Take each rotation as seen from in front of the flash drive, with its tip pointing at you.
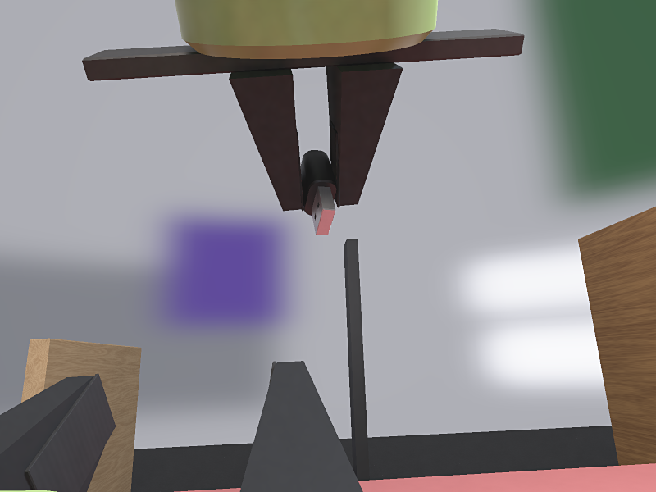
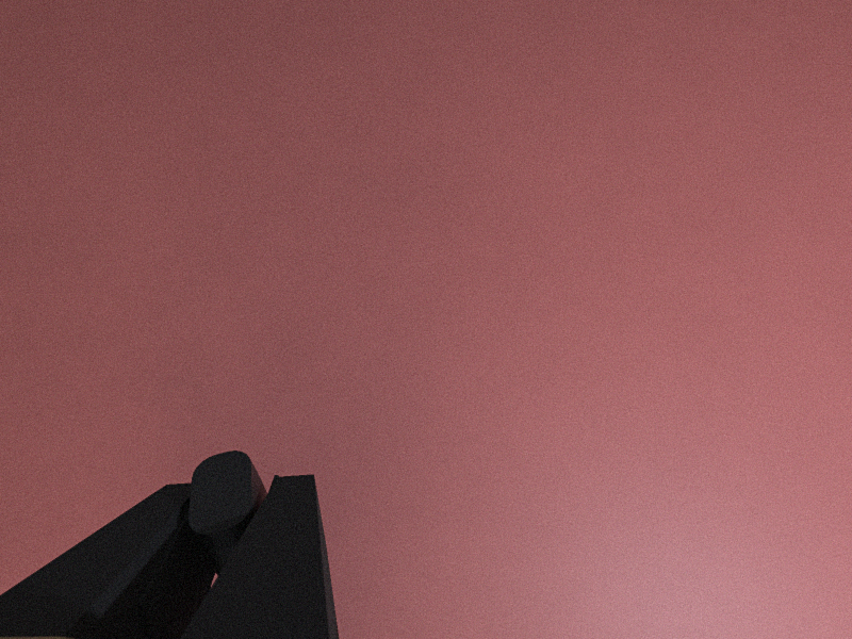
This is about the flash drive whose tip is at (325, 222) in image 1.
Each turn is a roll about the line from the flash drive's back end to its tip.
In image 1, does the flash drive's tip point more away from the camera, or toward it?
Toward
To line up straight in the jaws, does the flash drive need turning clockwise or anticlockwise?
Anticlockwise
